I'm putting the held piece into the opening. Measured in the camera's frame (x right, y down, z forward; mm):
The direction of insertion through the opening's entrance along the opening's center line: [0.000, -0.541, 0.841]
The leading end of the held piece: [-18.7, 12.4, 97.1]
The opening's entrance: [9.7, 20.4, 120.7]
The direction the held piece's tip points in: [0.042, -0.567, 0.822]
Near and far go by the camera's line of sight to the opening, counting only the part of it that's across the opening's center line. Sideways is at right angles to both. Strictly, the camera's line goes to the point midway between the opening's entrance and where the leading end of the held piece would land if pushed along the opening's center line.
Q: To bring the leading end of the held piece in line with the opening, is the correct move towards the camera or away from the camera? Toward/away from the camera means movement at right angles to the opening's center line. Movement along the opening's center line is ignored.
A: Away
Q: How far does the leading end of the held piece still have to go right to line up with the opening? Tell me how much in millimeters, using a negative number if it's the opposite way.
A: +29.5
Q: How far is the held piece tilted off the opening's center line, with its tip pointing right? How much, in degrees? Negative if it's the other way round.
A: +2
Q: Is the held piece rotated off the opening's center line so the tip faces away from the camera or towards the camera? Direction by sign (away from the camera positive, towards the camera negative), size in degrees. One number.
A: -2
